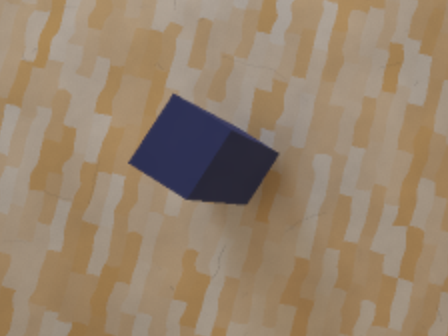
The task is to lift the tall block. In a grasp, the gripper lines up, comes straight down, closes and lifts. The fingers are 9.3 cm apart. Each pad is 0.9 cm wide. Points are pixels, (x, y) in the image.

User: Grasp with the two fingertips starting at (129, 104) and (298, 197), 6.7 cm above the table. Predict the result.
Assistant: It's held firmly, and lifts cleanly.
